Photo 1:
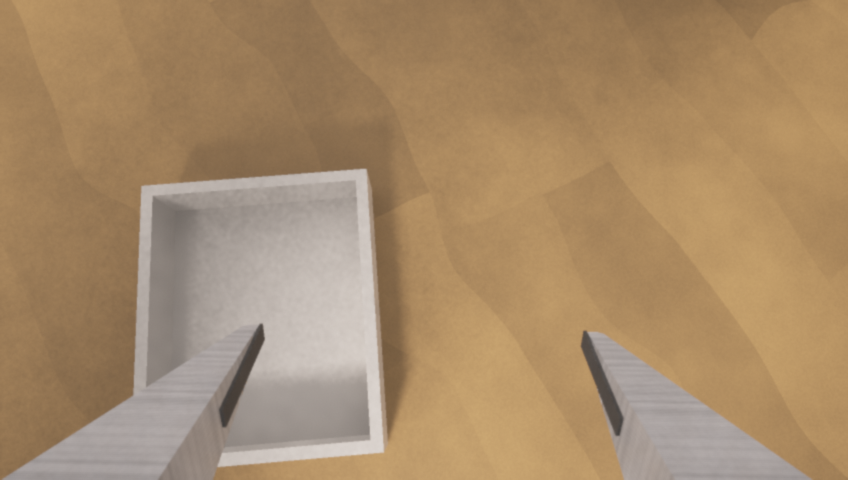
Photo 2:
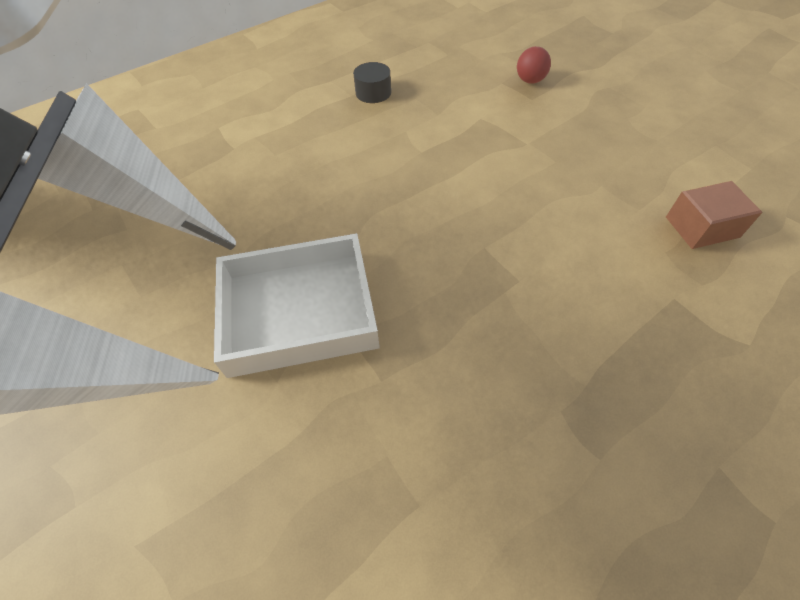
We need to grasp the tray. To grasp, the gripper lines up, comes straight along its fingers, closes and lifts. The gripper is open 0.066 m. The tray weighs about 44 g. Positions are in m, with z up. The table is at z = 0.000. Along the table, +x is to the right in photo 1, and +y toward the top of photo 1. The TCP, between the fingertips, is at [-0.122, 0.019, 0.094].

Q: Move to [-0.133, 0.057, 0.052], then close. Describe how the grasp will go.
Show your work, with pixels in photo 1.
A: Open fingertips: [278, 215] and [499, 219]
Their height above the table: 0.052 m
Way in: clear.
Between the pads: nothing. They close 0.037 m short of it.
Answer: The fingers miss it, and close on air.
